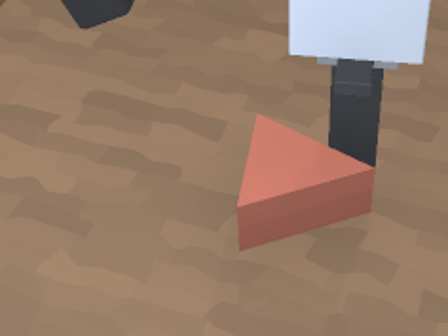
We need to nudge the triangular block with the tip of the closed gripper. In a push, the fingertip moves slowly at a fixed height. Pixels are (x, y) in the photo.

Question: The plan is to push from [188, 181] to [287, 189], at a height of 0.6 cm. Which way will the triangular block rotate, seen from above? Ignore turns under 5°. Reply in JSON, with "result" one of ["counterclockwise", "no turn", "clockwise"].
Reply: {"result": "clockwise"}
